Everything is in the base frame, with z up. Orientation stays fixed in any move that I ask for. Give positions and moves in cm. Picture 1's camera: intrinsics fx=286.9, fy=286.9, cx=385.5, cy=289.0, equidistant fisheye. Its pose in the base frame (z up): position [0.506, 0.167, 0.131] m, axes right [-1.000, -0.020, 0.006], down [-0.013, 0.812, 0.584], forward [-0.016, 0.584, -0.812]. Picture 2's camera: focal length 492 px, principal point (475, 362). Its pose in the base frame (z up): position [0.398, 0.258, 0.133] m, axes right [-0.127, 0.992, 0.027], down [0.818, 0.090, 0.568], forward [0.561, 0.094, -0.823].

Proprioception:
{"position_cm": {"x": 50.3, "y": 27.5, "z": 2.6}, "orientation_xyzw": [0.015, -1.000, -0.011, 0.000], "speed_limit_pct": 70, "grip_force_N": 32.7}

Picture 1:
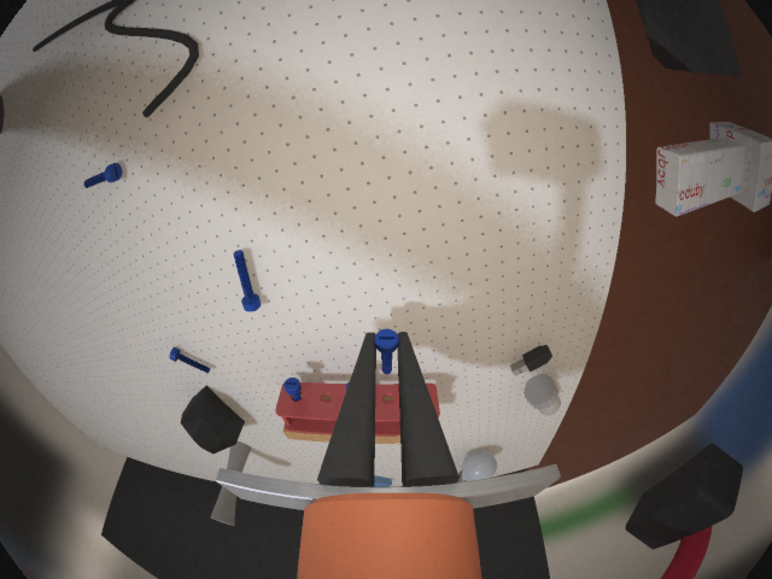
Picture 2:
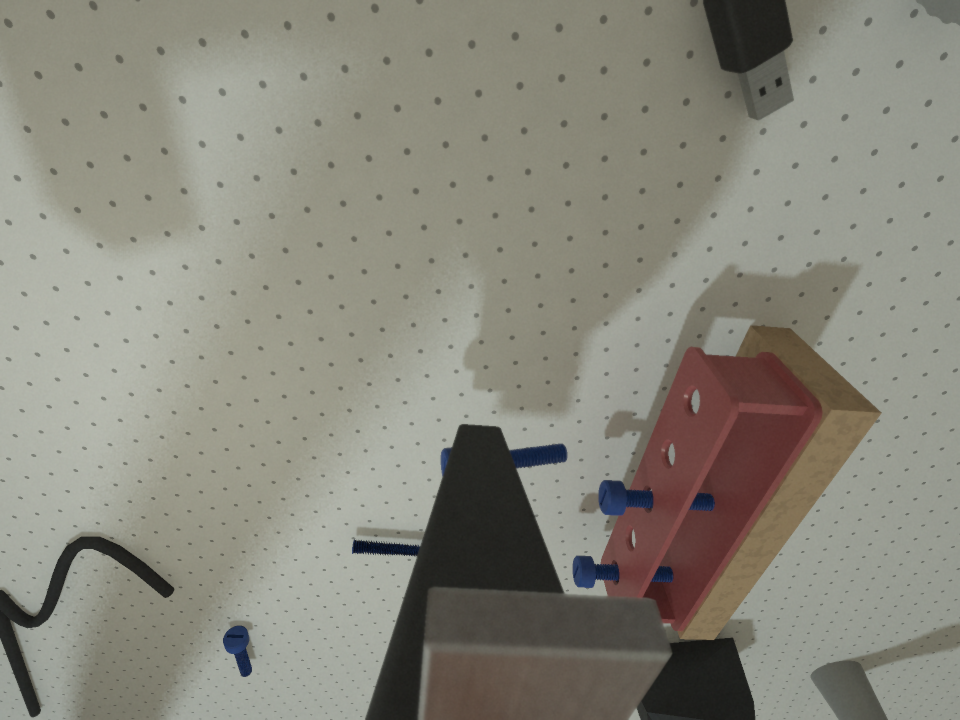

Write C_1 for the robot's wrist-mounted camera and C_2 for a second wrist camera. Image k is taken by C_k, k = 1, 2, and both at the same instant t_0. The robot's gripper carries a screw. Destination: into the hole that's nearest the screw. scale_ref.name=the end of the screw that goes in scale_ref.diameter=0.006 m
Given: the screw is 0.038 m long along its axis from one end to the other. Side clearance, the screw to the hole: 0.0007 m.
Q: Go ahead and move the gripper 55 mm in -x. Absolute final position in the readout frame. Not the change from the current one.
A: {"x": 44.8, "y": 27.5, "z": 2.6}

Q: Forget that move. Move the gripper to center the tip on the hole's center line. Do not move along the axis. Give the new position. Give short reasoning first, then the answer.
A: Now at {"x": 50.3, "y": 27.5, "z": 2.6}
Move by {"x": -0.1, "y": 0.0, "z": -0.1}
x: 50.3 - 0.1 = 50.2
y: 27.5 + 0.0 = 27.5
z: 2.6 - 0.1 = 2.5
Answer: {"x": 50.2, "y": 27.5, "z": 2.5}
